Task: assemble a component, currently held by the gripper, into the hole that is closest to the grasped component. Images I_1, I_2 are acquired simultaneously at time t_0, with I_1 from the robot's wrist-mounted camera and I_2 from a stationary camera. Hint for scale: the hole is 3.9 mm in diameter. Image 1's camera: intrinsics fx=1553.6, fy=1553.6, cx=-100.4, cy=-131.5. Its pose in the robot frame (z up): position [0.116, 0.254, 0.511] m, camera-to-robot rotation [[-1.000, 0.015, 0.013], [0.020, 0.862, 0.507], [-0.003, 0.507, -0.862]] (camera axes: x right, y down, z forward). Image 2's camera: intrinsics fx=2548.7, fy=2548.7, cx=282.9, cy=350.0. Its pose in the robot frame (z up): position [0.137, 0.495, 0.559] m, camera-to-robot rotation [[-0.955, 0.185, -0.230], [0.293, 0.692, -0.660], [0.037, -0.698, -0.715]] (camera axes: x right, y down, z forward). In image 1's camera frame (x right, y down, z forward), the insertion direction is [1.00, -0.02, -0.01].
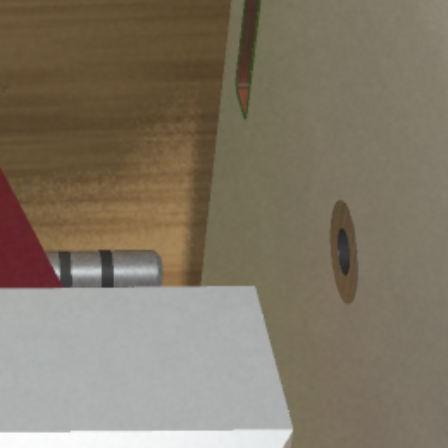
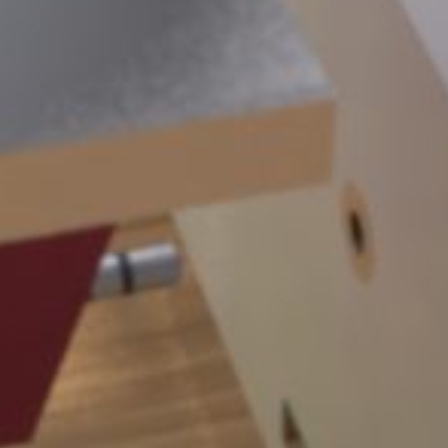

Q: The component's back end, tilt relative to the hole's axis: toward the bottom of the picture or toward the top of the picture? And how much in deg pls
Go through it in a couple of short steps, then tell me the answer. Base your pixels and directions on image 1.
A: Leading end at (160, 270)
10 mm back along its center line: (42, 272)
If it were straight, that would be at (42, 272)
The difference has a component of 0.0 px toward the top of the picture
At about 12.17 px/mm, that's 0.0 / 12.17 = 0.0 mm
Its back end leans asin(0.0 / 10) = 0° that way
Final answer: 0°
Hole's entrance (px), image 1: (344, 251)
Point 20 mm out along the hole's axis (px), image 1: (108, 254)
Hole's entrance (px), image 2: (357, 232)
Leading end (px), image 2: (179, 264)
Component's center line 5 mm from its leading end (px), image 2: (119, 275)
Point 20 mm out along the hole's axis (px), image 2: (124, 275)
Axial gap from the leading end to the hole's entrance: 15.6 mm
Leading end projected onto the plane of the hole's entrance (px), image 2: (361, 230)
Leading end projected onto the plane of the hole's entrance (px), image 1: (345, 268)
